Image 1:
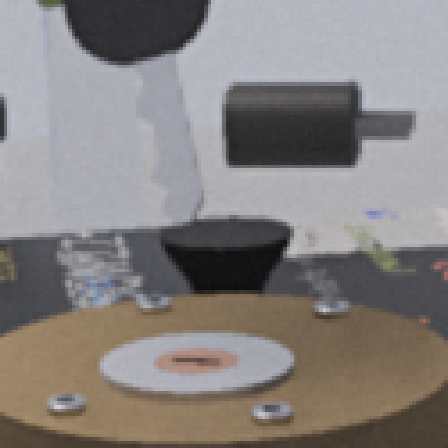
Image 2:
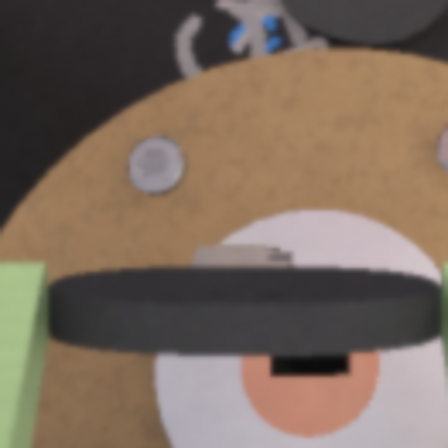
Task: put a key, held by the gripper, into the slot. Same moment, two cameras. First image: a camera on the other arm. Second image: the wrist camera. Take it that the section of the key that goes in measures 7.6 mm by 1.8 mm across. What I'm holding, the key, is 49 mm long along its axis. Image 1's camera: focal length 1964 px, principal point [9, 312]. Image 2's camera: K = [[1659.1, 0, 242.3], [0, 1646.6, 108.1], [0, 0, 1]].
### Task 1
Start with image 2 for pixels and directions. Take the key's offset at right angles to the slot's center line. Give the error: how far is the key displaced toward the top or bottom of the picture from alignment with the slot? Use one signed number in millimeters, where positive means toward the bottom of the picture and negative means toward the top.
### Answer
-6.0 mm

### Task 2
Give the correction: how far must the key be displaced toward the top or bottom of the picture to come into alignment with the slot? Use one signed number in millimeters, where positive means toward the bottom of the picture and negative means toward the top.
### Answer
+6.0 mm

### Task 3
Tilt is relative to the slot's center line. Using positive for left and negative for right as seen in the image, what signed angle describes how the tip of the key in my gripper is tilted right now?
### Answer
13.7°

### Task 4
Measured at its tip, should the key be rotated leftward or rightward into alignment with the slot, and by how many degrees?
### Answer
Rightward, 13.7°

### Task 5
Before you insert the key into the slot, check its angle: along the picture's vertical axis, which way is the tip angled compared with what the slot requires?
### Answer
Up

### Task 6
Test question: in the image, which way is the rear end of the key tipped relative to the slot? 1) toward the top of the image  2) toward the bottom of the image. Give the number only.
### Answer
2

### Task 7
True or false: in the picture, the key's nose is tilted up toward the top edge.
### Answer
True
